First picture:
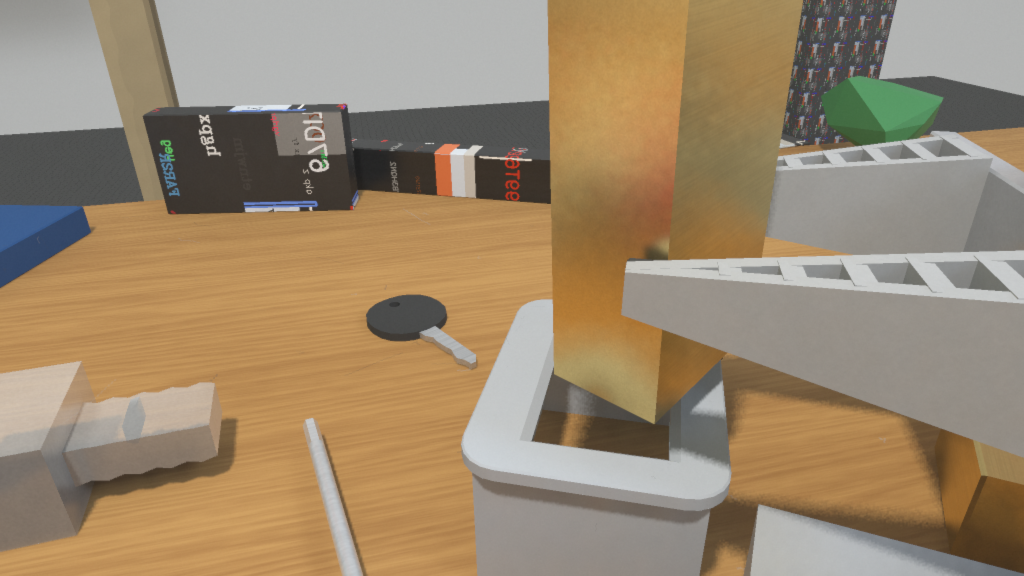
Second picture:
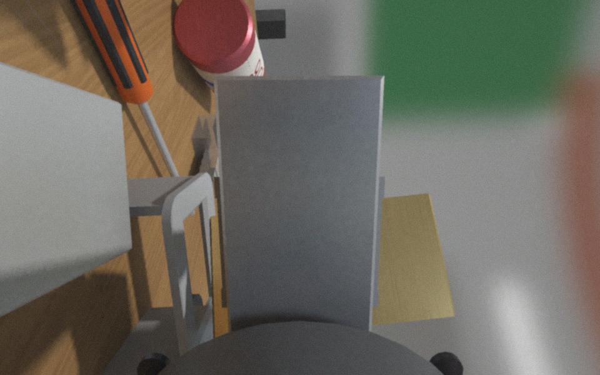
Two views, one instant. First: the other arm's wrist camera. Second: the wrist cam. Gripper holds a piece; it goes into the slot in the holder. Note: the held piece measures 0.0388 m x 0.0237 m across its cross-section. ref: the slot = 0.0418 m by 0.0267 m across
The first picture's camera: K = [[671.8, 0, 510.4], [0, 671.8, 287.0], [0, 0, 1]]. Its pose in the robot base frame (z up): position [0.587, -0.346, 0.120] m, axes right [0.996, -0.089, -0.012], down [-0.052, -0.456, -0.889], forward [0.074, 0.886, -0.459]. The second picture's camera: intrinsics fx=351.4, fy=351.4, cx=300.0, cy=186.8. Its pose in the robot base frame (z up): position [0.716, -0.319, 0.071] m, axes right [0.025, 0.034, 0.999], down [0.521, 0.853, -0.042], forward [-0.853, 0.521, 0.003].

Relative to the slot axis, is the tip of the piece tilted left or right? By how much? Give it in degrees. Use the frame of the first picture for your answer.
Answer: 1° right
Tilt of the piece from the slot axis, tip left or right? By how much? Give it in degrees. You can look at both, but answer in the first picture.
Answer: 1° right
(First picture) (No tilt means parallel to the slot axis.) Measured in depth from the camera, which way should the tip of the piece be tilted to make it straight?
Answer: Toward the camera
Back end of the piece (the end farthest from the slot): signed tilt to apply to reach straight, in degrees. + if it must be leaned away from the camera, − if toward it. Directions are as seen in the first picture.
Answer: 3°
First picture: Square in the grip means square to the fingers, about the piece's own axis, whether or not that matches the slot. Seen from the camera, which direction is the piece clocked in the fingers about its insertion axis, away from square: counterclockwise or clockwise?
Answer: clockwise
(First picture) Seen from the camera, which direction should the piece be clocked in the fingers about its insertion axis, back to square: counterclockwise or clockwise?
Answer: counterclockwise
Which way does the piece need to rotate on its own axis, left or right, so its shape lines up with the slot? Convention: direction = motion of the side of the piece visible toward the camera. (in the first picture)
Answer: Right
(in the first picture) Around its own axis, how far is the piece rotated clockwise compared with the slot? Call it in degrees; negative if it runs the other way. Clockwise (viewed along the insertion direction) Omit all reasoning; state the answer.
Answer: 30
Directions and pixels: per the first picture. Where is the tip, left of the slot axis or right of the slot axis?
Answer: Right
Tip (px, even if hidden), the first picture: (655, 354)
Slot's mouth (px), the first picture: (609, 382)
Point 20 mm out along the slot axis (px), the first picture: (614, 302)
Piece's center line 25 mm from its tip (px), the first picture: (663, 249)
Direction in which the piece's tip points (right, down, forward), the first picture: [0.05, 0.86, 0.50]
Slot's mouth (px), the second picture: (202, 265)
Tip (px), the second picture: (219, 277)
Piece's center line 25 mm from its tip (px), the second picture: (290, 270)
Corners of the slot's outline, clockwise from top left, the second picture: (206, 201), (216, 296), (199, 337), (185, 224)
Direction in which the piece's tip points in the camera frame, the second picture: [-0.99, 0.10, -0.01]
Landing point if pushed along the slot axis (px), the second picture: (196, 278)
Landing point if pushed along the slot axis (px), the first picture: (652, 385)
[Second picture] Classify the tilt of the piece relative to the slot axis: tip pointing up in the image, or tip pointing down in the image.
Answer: Down
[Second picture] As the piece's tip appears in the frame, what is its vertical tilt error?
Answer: Tip tilted down
